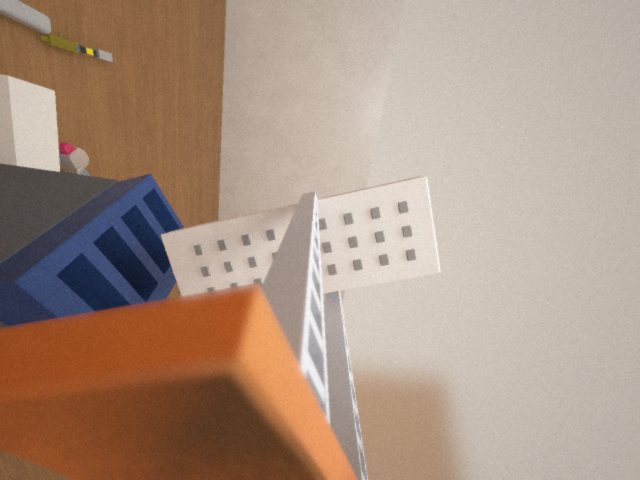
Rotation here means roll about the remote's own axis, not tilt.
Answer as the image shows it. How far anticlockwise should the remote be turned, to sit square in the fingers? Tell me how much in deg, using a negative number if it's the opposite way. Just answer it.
24
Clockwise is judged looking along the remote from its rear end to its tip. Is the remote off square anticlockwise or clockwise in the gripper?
Clockwise
